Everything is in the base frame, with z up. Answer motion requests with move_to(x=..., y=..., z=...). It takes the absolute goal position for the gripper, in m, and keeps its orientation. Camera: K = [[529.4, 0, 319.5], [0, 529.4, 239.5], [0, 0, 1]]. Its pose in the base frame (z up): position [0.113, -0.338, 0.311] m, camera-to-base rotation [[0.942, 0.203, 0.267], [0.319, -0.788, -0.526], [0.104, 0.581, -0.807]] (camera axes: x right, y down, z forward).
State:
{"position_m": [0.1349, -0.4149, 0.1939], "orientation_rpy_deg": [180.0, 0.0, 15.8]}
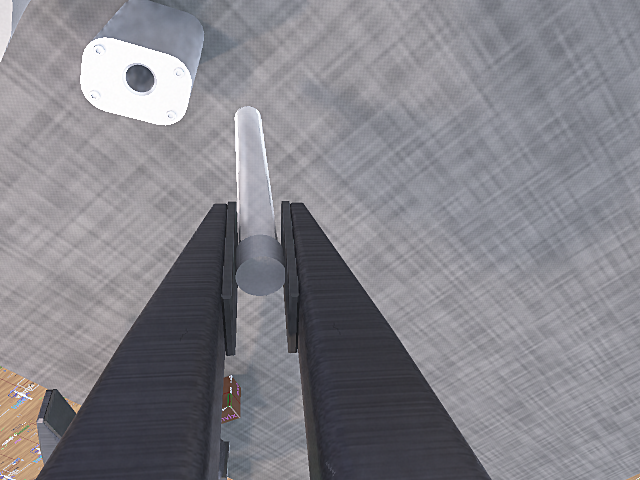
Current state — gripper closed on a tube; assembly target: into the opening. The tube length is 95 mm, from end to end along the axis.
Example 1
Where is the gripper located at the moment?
[0.1349, -0.4149, 0.1939]
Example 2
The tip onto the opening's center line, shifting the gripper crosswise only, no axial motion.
move_to(x=0.0934, y=-0.4171, z=0.1939)
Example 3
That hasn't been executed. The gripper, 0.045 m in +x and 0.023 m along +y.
move_to(x=0.1799, y=-0.3919, z=0.1939)
